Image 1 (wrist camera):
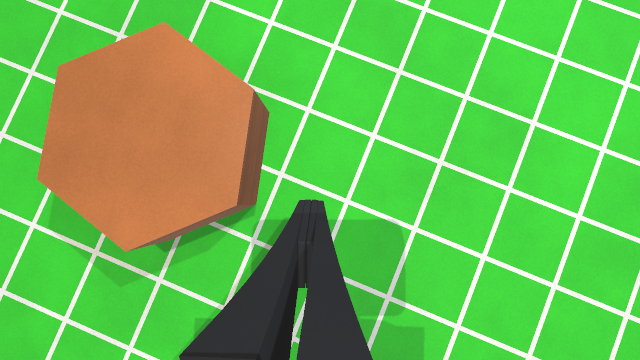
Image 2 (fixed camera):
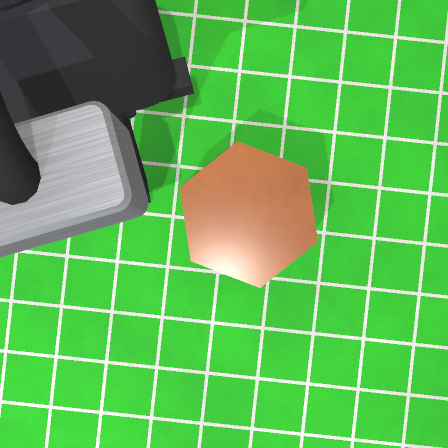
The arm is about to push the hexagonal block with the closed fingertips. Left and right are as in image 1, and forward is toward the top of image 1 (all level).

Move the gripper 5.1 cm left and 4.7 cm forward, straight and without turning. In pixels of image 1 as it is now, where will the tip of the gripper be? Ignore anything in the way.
(189, 104)

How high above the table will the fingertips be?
0.6 cm

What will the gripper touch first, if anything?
The hexagonal block
